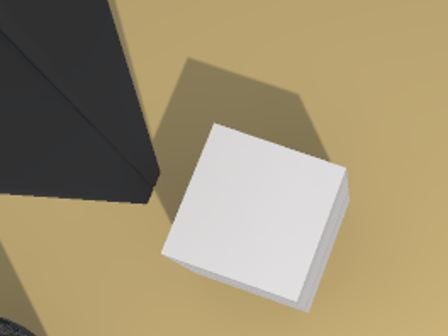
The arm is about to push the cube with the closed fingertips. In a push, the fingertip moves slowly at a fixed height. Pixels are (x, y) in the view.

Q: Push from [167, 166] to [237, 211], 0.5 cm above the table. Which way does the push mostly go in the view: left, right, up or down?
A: right

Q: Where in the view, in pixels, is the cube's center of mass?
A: [264, 224]

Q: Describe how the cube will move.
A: It slides along with almost no turn.
